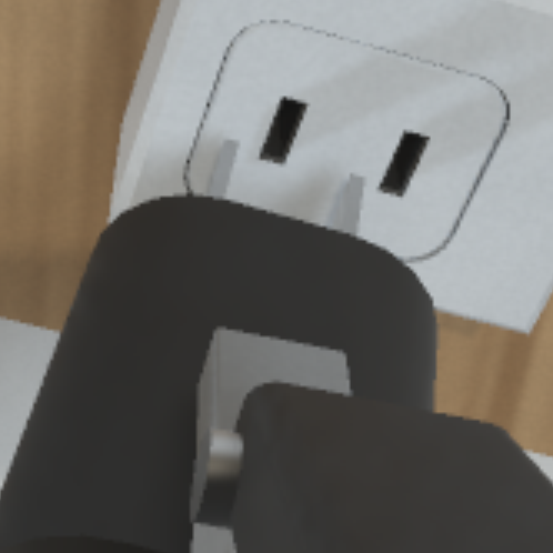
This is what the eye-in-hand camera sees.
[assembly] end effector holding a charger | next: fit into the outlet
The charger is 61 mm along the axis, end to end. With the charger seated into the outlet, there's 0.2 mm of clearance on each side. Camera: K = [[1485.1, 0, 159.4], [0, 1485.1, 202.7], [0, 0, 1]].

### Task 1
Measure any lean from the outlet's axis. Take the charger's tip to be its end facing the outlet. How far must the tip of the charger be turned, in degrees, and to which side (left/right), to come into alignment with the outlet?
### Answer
8 degrees, left
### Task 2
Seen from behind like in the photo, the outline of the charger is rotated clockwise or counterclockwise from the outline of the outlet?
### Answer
counterclockwise
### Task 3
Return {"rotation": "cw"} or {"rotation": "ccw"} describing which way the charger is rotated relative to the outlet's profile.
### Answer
{"rotation": "ccw"}
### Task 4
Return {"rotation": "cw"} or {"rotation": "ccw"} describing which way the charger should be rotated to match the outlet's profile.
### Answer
{"rotation": "cw"}
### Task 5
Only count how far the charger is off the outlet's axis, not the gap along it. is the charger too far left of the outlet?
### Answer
yes
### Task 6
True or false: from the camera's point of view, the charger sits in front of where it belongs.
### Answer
False
